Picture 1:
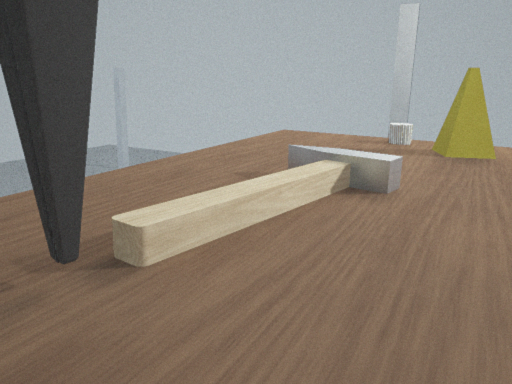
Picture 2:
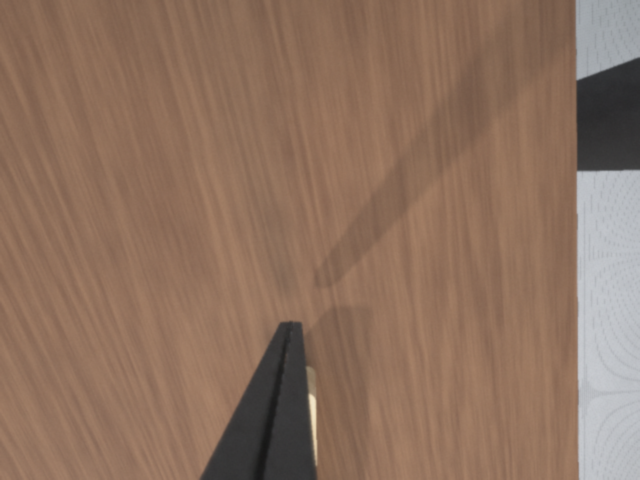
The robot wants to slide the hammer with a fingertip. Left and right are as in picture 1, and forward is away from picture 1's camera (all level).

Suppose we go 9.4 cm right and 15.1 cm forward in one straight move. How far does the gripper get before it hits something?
About 2.2 cm
